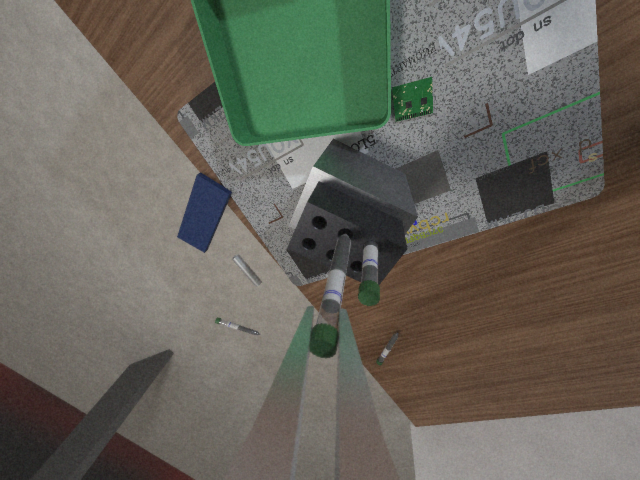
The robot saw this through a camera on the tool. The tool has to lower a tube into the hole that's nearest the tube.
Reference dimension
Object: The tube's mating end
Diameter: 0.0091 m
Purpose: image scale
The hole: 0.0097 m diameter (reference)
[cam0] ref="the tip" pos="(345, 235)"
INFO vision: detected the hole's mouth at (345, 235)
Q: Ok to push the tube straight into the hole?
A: Yes. It's lined up and straight, so guide it straight in.

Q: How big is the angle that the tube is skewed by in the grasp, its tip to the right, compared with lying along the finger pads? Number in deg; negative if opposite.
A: 6.4
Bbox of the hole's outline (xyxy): [338, 228, 352, 241]
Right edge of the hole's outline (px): (352, 236)
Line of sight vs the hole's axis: 30.9 degrees
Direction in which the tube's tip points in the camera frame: [0.19, -0.52, 0.83]
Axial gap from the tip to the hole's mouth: 0 mm
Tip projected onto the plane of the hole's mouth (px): (345, 235)
